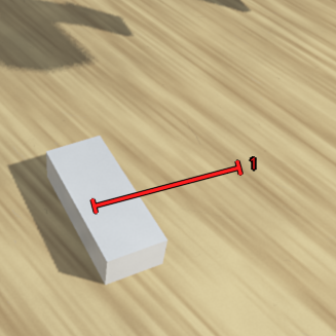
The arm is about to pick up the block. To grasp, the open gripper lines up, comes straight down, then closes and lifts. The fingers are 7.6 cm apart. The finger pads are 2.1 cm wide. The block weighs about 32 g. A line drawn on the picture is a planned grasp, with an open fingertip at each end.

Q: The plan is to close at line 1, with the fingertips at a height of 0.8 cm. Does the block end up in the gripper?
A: No.
